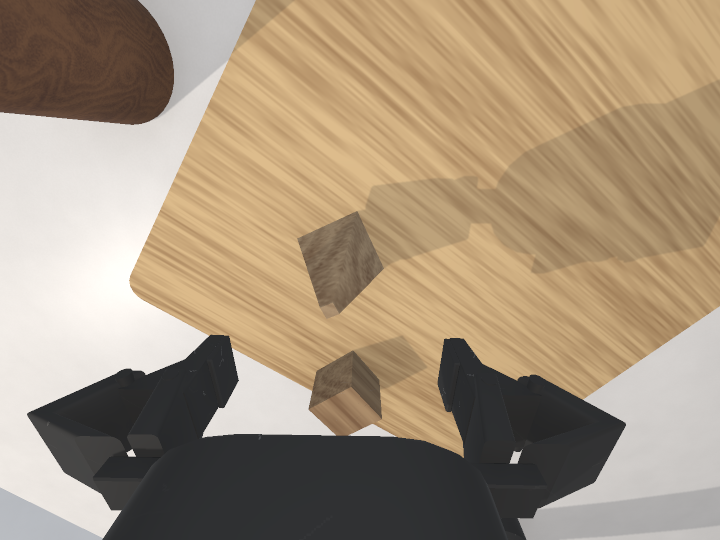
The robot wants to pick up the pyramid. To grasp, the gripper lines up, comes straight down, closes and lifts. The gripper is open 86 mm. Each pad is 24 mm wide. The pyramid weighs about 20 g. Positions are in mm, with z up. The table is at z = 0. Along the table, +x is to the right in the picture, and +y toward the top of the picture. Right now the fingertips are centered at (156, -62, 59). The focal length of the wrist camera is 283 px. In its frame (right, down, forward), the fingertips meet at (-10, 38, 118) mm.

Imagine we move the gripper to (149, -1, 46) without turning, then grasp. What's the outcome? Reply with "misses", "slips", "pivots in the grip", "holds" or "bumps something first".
misses
